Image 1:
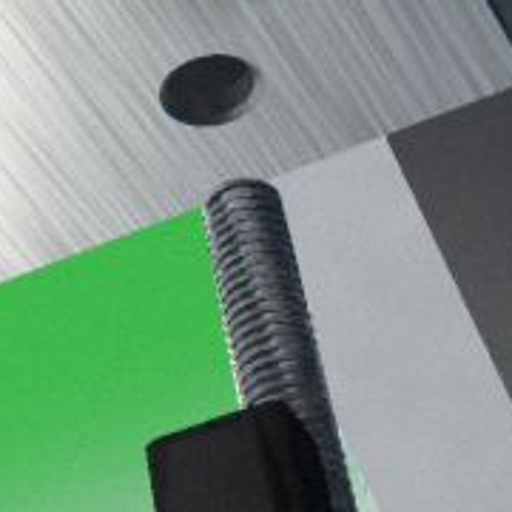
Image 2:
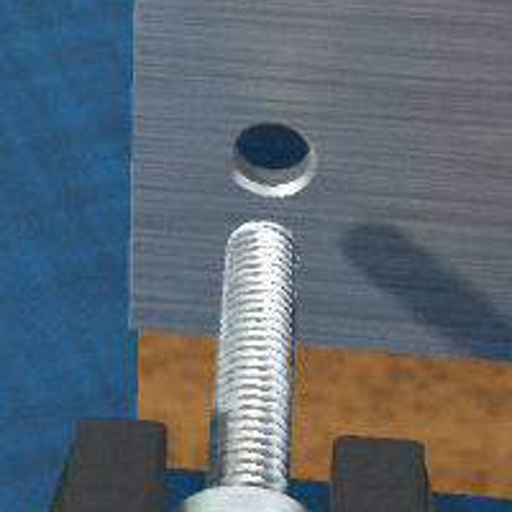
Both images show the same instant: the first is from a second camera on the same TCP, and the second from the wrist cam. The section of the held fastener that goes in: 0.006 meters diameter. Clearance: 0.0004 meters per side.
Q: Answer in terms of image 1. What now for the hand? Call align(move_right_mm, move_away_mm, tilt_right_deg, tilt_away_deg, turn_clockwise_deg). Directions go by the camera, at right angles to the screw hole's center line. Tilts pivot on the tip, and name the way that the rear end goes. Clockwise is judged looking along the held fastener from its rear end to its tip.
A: align(-0.3, 0.1, 0, 1, 0)
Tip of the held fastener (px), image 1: [240, 203]
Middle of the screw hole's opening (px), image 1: [211, 91]
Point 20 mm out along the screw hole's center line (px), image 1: [257, 295]
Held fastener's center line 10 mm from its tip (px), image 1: [264, 310]
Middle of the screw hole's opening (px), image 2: [271, 159]
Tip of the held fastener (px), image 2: [262, 247]
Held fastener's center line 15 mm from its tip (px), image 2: [254, 375]
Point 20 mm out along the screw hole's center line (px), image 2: [255, 313]
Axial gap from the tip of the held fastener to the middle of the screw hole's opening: 11.6 mm
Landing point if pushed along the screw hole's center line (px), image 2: [270, 162]
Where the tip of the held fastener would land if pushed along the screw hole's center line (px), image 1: [214, 89]
